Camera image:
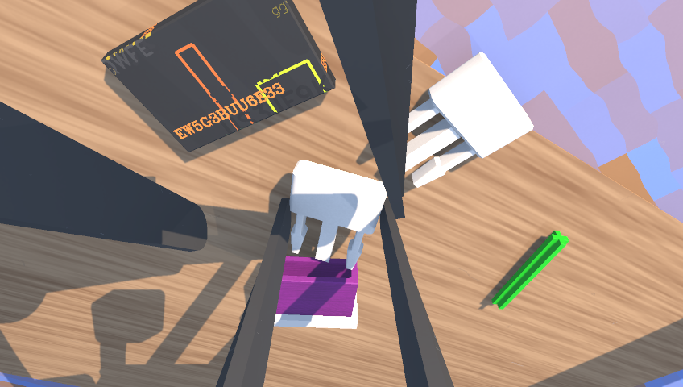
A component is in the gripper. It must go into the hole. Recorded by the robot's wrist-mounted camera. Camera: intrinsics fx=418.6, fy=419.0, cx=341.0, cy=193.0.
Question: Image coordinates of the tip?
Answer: (323, 255)

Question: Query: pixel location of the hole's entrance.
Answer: (315, 269)

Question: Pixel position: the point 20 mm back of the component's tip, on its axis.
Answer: (330, 226)

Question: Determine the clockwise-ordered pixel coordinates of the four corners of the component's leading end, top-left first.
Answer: (295, 240), (355, 258), (352, 270), (291, 252)

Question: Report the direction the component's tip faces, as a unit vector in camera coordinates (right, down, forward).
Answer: [-0.16, 0.69, 0.70]

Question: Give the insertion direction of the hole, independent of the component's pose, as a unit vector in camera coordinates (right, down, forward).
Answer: [-0.08, 0.71, 0.70]

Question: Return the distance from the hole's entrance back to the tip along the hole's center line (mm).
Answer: 3.5

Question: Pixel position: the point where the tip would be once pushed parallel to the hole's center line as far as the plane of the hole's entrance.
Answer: (323, 259)

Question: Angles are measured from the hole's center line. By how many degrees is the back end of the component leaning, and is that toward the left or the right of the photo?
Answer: 5°, toward the right.

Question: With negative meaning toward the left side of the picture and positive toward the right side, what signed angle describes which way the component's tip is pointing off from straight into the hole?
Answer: -5°

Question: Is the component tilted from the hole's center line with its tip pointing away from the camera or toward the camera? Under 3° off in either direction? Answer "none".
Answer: none

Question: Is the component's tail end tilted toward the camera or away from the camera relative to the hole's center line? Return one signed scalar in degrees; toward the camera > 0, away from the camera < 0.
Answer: 0

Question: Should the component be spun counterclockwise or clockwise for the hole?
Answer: Counterclockwise

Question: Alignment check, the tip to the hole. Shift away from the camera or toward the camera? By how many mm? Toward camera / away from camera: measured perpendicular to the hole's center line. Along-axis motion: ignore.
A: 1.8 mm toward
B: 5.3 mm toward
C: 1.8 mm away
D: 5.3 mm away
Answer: B

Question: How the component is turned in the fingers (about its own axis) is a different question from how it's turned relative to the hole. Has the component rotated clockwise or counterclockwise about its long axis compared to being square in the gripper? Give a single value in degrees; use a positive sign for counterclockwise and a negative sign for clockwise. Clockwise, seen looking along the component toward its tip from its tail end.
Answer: -14
